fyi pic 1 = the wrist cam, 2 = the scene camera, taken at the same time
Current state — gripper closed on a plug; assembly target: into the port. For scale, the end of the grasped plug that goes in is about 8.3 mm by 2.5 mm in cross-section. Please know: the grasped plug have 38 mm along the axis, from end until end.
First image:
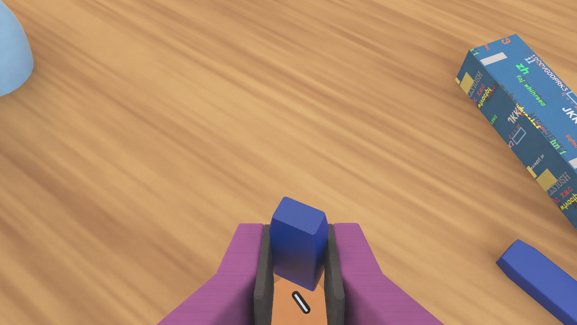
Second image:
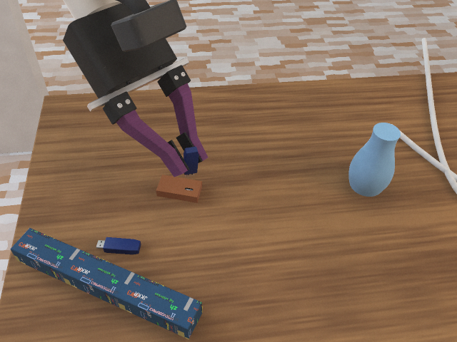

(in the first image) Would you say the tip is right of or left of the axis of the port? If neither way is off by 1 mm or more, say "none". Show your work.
Tip at (298, 281), port at (301, 302)
Gap along the axis ≈ 20.5 mm
Pushed straight in, it lands at (298, 298)
Its miss has a component of 2.2 px left
Scale that way ≈ 3.03 px/mm
Offset = 2.2 / 3.03 = 0.7 mm
So: none

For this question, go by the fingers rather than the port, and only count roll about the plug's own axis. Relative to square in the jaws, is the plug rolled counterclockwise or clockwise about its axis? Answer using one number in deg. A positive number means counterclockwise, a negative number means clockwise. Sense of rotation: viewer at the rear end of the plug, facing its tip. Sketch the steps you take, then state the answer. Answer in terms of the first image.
Across its tip, its midline runs from (286, 275) to (311, 287)
Square in the fingers, that would run from (284, 281) to (313, 281)
So it's rolled about 26° clockwise
So: -26

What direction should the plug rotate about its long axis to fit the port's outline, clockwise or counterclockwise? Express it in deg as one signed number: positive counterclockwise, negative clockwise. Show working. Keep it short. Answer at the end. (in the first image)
Across its tip, its midline runs from (286, 275) to (311, 287)
Matched to the port, that would run from (290, 270) to (307, 292)
So it's rolled about 28° counterclockwise
So: -28

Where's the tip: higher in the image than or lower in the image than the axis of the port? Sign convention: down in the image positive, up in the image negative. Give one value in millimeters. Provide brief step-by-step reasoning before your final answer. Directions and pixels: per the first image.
Tip at (298, 281), port at (301, 302)
Gap along the axis ≈ 20.5 mm
Pushed straight in, it lands at (298, 298)
Its miss has a component of 3.7 px up in the image
Scale that way ≈ 3.09 px/mm
Offset = 3.7 / 3.09 = 1.2 mm
So: -1.2

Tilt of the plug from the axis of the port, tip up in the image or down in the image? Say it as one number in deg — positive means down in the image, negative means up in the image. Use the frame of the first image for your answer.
6

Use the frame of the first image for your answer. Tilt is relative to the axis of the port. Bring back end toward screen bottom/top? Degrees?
Toward screen bottom, 6°
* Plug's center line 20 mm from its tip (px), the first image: (298, 251)
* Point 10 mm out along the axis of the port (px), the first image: (301, 294)
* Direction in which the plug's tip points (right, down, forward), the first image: [0.02, 0.60, 0.80]
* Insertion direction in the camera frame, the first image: [0.02, 0.51, 0.86]
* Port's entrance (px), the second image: (189, 189)
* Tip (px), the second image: (189, 175)
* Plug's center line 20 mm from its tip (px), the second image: (190, 162)
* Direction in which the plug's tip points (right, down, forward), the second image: [-0.11, 0.61, 0.79]
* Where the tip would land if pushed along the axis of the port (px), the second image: (190, 189)
